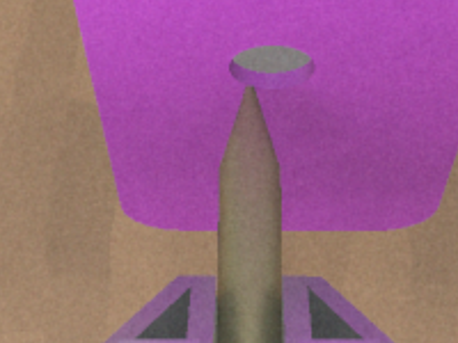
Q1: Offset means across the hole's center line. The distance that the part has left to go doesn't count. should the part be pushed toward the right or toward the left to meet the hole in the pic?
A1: toward the right

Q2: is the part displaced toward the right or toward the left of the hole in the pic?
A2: toward the left

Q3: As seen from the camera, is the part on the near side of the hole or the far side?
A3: near
